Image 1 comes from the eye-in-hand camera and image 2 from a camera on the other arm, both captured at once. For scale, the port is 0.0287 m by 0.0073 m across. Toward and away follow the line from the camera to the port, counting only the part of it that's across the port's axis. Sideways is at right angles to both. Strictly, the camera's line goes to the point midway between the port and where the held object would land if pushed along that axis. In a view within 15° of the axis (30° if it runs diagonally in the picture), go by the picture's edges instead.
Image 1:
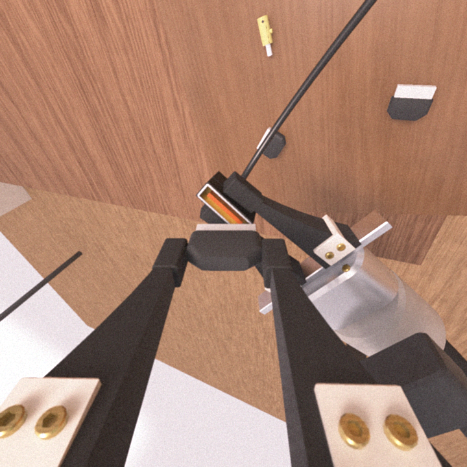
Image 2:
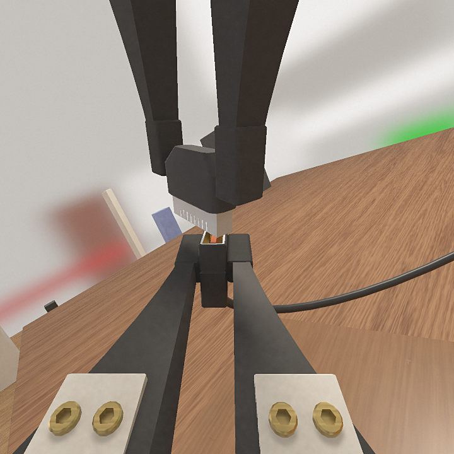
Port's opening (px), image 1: (224, 210)
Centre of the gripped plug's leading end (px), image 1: (226, 229)
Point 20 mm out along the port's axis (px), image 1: (215, 226)
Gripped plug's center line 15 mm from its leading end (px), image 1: (224, 247)
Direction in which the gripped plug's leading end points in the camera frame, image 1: [0.03, -0.53, 0.85]
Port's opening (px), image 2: (214, 231)
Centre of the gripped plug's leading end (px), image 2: (200, 221)
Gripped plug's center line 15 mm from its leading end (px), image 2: (198, 183)
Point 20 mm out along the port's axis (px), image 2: (213, 182)
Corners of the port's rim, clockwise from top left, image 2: (209, 222), (224, 222), (222, 243), (202, 243)
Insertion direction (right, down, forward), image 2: [0.02, 0.96, 0.28]
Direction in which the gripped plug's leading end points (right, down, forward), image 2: [0.00, 0.90, 0.44]
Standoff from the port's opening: 0.0061 m
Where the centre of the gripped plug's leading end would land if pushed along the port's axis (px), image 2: (201, 237)
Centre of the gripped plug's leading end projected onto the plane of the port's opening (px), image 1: (228, 224)
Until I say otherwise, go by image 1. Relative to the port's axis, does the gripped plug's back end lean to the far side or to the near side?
Far side
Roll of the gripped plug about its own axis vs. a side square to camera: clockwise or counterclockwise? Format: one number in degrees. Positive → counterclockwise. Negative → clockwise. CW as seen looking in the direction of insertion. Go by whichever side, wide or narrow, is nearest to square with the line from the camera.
+6
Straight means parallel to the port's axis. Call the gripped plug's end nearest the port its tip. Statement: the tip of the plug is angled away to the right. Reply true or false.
false
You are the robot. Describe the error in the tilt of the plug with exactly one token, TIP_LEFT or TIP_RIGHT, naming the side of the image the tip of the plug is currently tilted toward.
TIP_LEFT
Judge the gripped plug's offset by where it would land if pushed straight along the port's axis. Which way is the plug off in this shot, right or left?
It's off to the right.
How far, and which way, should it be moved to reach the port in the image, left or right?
5.3 mm left
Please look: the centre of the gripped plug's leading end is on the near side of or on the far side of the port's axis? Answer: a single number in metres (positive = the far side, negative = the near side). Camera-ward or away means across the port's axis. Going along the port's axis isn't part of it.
+0.0065
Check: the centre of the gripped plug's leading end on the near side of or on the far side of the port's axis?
Far side
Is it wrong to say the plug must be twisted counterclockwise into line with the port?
Yes
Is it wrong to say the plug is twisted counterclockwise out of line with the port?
No
